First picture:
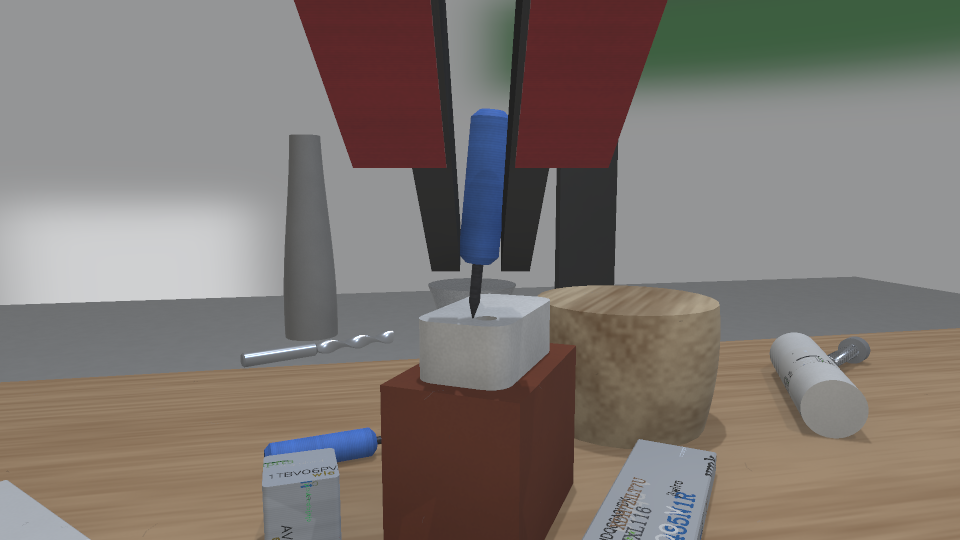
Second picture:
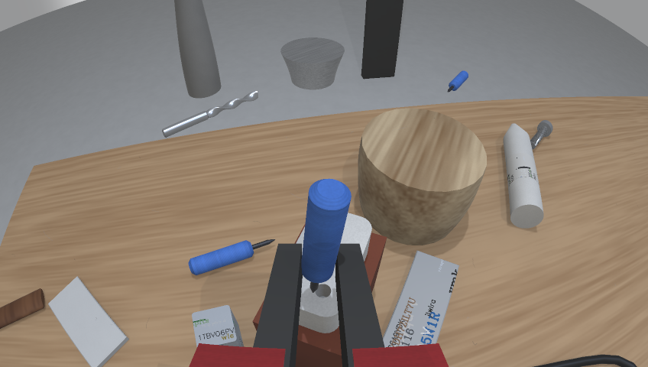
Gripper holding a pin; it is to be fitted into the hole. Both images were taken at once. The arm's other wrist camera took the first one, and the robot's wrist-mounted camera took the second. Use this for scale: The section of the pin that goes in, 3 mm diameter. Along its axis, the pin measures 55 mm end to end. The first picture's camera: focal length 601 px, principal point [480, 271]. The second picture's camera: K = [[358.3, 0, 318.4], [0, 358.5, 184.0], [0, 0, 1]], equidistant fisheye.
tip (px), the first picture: [472, 318]
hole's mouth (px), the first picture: [486, 318]
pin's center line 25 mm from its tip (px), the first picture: [481, 226]
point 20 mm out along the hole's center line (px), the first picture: [486, 245]
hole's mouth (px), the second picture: [323, 290]
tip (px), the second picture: [313, 292]
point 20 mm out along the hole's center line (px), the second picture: [323, 262]
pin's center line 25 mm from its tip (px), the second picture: [319, 255]
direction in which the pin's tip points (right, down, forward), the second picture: [-0.09, 0.70, 0.71]
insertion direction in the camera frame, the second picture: [0.00, 0.70, 0.72]
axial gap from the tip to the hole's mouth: 0.02 cm
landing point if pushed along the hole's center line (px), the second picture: [313, 292]
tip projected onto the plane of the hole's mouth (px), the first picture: [472, 318]
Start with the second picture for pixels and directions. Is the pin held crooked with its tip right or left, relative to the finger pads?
left
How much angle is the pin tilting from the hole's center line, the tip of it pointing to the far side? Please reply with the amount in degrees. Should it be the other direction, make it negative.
-0.3
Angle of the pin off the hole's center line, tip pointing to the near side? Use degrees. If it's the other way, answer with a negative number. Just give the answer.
0.3
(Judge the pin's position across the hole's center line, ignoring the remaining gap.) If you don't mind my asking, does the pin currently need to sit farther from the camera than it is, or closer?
farther
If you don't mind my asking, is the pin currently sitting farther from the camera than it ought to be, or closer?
closer
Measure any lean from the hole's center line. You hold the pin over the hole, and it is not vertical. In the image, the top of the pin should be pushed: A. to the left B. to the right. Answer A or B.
A
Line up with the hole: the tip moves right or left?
right
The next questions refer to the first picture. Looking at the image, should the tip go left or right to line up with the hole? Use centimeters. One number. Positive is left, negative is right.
-0.37
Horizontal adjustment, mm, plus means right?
3.7 mm
